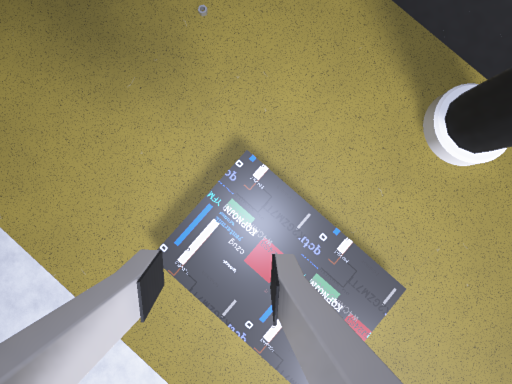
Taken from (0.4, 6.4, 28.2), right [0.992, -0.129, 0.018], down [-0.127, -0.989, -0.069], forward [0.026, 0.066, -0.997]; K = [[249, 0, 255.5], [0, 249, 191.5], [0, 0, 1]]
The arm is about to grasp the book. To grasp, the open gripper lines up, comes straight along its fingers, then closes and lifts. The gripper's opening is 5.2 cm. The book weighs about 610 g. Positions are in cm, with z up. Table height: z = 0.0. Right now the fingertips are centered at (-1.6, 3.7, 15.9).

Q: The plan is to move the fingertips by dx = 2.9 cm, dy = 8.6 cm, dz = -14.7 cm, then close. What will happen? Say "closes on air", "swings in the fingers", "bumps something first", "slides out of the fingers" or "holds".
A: slides out of the fingers

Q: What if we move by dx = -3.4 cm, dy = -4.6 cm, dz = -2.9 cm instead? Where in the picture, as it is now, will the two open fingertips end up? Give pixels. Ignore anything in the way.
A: (131, 342) and (220, 344)

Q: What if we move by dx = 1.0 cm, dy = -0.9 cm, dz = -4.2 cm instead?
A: (203, 264) and (283, 266)

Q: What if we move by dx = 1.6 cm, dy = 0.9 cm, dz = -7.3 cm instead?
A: (215, 231) and (282, 233)

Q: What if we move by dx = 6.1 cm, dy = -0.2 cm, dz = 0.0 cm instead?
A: (288, 254) and (393, 257)

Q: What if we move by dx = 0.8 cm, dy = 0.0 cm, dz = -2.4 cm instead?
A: (191, 256) and (281, 259)

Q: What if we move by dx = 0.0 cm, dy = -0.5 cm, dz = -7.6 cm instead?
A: (198, 251) and (264, 253)

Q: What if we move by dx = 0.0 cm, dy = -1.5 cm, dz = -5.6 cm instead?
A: (194, 270) and (267, 272)
